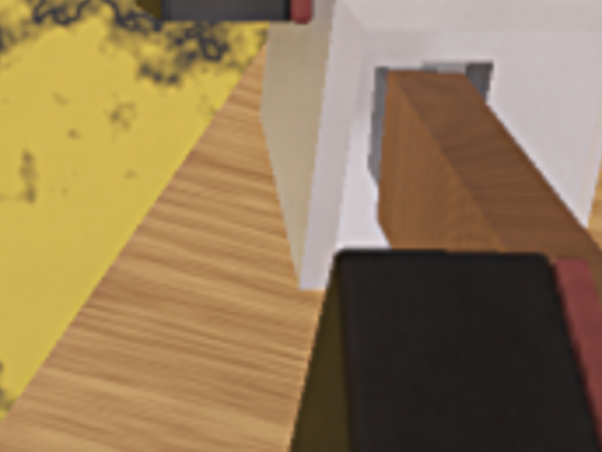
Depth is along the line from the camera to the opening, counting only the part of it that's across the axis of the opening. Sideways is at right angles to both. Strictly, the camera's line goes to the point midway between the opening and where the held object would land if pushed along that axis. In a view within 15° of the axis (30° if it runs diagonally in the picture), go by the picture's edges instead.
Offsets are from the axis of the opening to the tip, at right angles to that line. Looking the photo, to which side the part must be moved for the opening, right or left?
Right
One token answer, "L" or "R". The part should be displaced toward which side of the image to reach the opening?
R
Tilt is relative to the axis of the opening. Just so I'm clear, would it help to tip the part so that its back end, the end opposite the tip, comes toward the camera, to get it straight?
No
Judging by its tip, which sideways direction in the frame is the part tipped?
Left
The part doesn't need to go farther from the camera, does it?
Yes, it does.
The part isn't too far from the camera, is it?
No, it isn't.
